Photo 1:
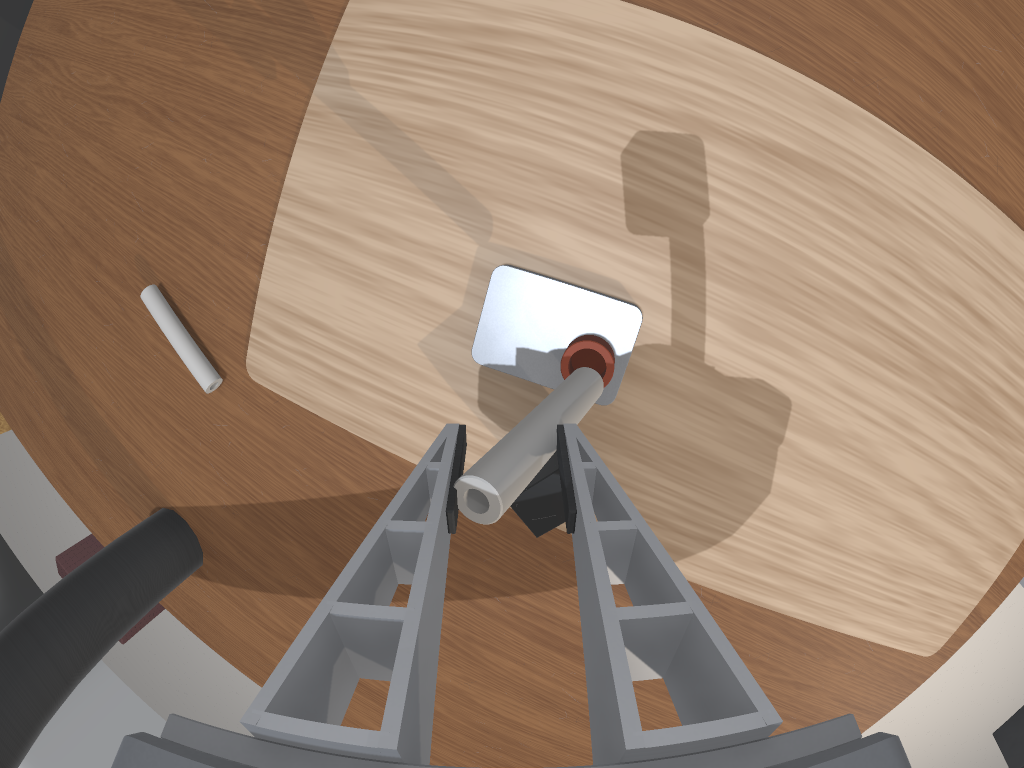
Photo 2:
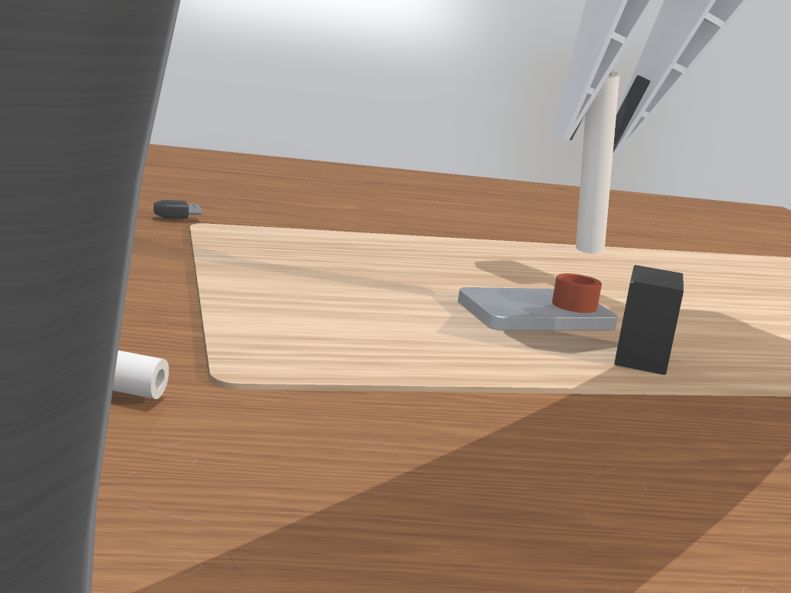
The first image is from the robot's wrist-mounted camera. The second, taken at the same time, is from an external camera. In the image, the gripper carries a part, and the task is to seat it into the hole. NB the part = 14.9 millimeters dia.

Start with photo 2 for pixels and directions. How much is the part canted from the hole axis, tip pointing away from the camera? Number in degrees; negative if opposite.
12.9
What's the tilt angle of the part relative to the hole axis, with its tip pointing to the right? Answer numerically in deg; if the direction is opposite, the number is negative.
5.1
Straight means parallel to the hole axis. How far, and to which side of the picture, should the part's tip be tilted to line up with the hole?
5.1° to the left
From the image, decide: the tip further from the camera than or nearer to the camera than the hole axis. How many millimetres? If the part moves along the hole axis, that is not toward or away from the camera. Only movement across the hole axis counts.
nearer, 1.0 mm
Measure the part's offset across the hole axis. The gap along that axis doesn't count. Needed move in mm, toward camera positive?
-1.0 mm
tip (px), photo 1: (586, 384)
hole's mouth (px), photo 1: (587, 367)
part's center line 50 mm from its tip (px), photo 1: (539, 434)
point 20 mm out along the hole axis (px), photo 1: (583, 378)
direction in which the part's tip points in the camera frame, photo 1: [0.43, -0.33, 0.84]
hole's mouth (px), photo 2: (579, 279)
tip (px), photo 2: (590, 247)
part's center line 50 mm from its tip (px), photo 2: (597, 157)
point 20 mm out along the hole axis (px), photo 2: (585, 243)
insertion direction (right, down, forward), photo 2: [-0.11, 0.95, 0.28]
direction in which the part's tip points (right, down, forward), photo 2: [0.03, 0.88, 0.47]
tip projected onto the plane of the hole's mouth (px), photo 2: (584, 280)
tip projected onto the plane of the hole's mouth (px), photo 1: (589, 373)
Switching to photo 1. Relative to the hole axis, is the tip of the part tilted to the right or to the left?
right
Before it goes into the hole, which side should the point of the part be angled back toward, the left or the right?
It should be angled back toward the left.
